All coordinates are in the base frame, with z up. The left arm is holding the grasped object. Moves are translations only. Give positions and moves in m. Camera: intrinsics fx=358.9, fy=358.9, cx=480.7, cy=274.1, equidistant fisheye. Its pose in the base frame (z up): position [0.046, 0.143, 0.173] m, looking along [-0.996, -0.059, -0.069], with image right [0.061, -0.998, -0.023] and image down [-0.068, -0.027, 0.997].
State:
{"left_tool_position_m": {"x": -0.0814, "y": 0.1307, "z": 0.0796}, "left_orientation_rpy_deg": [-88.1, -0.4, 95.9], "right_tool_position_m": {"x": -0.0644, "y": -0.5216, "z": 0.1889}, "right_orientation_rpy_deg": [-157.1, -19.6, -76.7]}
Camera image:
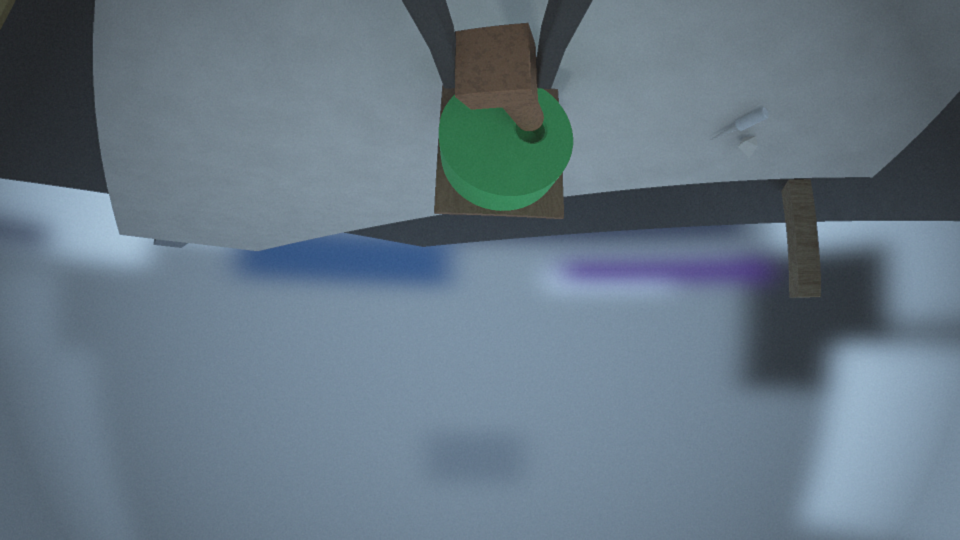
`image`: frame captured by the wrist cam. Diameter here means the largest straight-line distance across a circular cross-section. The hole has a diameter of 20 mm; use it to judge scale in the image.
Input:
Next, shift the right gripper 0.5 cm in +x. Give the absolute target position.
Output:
{"x": -0.0594, "y": -0.5216, "z": 0.1889}
